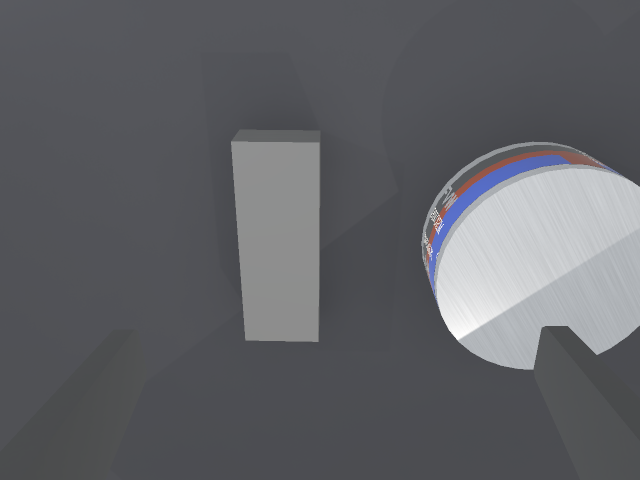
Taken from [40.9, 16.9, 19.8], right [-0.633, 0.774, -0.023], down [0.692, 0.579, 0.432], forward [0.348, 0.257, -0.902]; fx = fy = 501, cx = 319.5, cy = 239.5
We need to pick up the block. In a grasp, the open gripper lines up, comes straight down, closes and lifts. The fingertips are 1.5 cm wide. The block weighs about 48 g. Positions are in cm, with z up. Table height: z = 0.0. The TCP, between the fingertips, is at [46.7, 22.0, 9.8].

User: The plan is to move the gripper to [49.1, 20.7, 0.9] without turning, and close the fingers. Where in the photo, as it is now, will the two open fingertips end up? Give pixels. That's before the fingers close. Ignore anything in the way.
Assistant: [160, 235] and [391, 232]

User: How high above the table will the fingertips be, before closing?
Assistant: 0.9 cm

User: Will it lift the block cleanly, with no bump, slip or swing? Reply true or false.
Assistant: true

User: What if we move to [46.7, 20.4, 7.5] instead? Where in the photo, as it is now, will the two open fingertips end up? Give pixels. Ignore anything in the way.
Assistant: [121, 269] and [468, 265]

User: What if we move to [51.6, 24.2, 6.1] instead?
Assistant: [161, 399] and [431, 398]
